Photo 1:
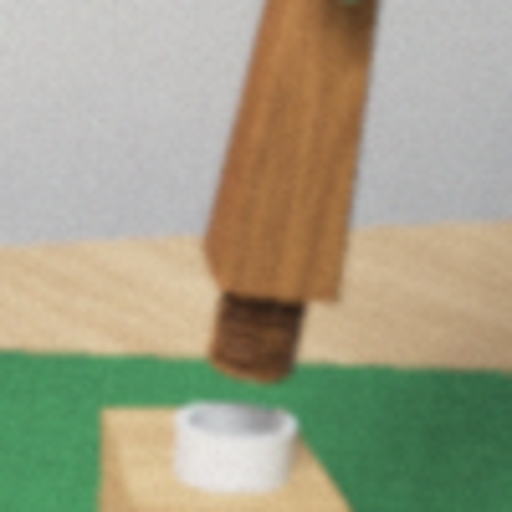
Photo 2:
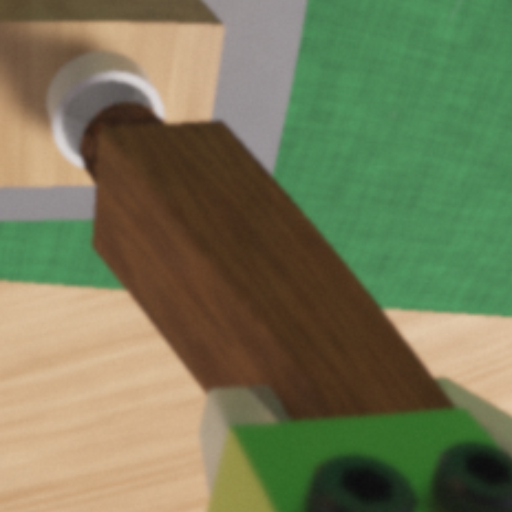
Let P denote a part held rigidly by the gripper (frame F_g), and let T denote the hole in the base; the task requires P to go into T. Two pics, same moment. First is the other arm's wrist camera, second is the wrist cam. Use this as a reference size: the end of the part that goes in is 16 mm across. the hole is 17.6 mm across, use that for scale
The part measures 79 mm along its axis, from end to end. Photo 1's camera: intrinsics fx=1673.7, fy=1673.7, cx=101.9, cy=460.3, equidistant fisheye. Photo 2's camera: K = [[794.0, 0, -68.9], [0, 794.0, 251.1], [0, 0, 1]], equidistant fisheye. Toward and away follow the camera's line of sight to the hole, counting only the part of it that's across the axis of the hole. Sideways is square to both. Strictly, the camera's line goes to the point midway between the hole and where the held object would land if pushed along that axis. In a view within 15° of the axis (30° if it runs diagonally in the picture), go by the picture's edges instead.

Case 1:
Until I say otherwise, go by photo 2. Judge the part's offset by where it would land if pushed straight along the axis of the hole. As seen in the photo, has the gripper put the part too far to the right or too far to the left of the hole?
It has put it too far to the right.
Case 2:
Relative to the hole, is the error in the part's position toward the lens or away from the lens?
Toward the lens
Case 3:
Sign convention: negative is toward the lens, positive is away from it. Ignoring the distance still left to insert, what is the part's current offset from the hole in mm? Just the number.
-1.7
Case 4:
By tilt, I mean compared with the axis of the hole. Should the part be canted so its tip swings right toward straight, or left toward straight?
Right
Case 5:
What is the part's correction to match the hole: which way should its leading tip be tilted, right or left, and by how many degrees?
Right, 10 degrees
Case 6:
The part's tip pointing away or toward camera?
away
